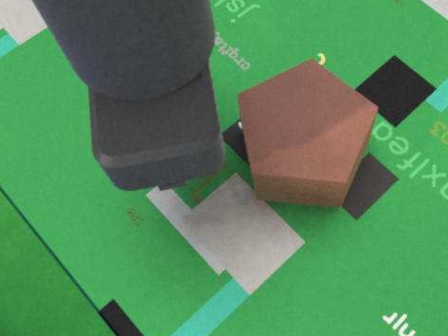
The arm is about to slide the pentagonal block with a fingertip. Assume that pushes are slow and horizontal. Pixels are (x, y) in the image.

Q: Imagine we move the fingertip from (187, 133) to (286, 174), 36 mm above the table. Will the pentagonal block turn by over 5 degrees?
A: Yes.
